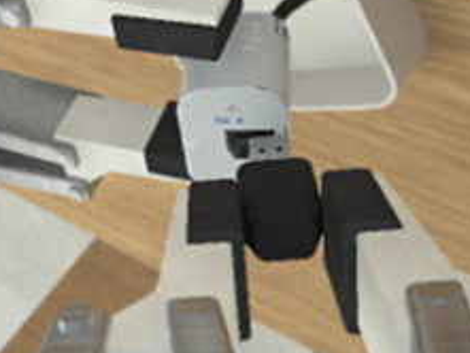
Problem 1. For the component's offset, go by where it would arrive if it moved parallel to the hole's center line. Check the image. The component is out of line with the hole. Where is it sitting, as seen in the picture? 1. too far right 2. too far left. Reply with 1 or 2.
1

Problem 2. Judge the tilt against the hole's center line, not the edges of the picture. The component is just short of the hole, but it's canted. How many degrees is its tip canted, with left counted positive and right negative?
+6.7°

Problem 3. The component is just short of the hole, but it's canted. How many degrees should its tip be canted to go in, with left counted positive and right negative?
-6.7°

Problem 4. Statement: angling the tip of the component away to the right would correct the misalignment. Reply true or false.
true

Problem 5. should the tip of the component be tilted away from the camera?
no
